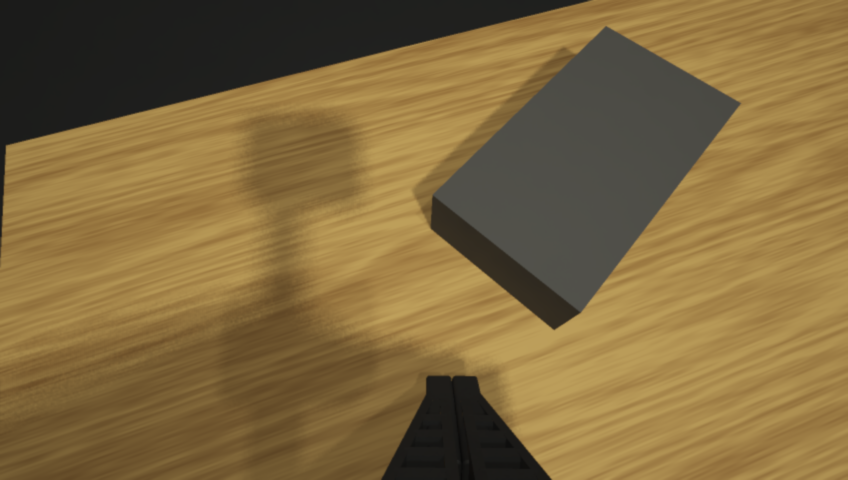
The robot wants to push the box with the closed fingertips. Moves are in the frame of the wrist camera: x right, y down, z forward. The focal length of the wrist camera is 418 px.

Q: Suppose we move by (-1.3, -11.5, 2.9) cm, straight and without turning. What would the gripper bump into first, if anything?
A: The box
